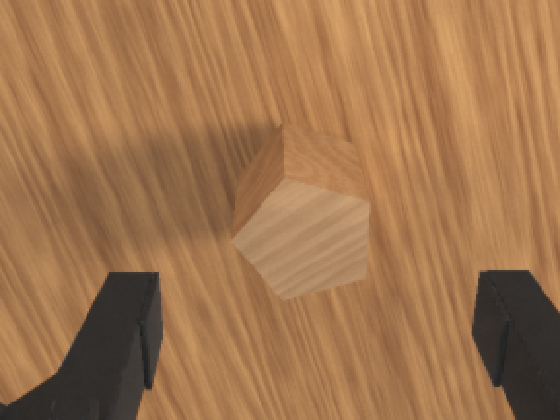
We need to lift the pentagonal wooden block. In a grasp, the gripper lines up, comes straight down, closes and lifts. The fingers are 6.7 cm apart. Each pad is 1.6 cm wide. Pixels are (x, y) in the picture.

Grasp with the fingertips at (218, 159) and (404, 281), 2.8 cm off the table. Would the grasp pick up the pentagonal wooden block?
Yes
